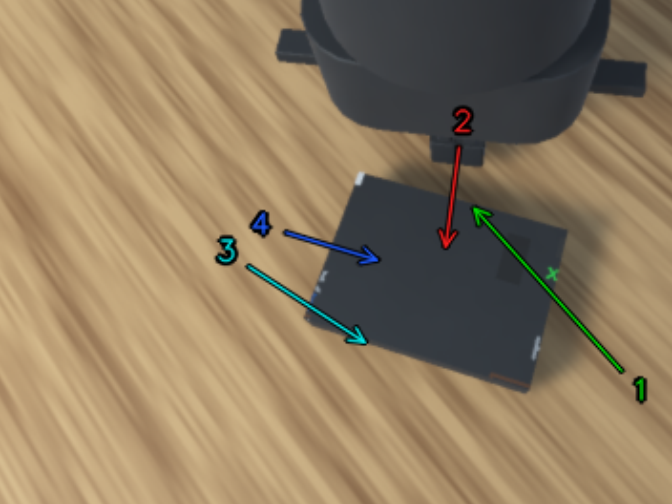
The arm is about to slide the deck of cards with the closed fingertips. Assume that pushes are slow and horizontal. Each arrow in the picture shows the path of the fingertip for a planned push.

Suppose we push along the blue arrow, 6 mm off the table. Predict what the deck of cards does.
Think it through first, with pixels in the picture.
The push goes from (285, 232) to (376, 259).
In the picture, it goes mostly right.
The center of mass is at (439, 278).
The push's line passes through the center of mass.
Pushing right, through the center of mass, slides it with almost no turn.
Answer: It slides along with almost no turn.
